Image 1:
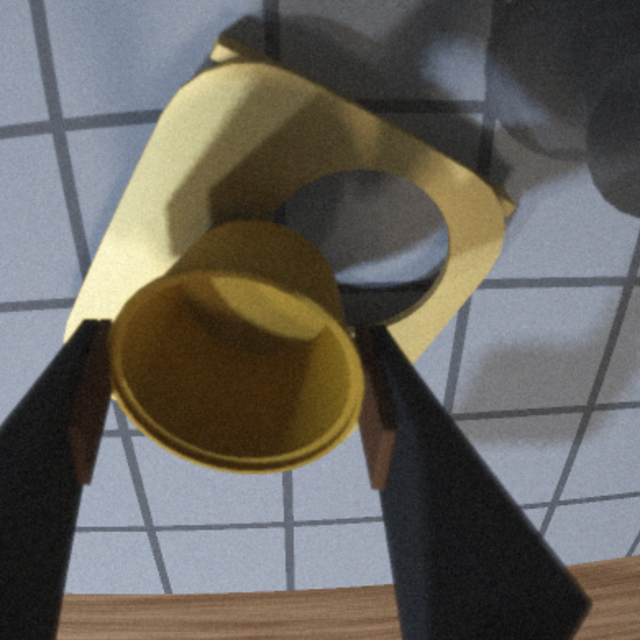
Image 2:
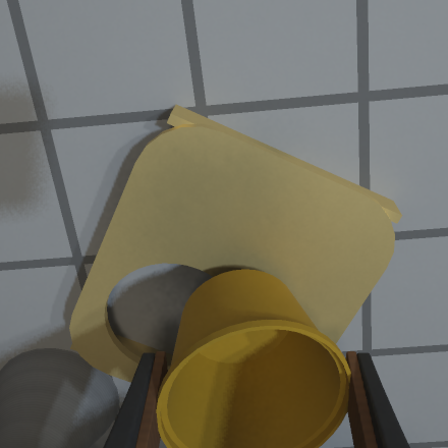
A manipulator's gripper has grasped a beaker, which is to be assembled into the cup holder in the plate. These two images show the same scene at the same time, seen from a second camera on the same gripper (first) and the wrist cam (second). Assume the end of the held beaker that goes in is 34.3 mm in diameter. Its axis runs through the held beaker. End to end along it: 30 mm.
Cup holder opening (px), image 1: (356, 257)
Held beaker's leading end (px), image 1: (257, 291)
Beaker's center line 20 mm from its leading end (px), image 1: (241, 348)
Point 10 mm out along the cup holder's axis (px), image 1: (362, 282)
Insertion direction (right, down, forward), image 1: [-0.03, -0.64, 0.77]
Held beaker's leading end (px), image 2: (239, 318)
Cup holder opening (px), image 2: (171, 320)
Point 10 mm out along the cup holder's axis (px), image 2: (166, 344)
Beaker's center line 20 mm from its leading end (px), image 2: (250, 371)
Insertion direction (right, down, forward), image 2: [0.01, -0.34, 0.94]
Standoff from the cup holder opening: 5.8 mm
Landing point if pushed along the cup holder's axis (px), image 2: (240, 305)
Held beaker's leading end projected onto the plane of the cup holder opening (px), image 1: (257, 276)
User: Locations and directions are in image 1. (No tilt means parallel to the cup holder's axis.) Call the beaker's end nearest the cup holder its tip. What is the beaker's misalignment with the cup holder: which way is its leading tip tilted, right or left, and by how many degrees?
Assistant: Right, 9 degrees
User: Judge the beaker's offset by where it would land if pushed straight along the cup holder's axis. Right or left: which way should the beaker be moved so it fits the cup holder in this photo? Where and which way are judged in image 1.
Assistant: right
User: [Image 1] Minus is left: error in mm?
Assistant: -22.1 mm
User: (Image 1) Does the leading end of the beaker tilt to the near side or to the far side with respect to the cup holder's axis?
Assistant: Far side
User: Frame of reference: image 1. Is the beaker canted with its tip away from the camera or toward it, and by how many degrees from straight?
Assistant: Tip away from the camera, 3°
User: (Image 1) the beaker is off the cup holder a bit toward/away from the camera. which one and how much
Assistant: away, 1.8 mm
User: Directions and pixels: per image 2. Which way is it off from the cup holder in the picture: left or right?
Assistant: Right
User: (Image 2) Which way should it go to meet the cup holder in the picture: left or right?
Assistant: Left
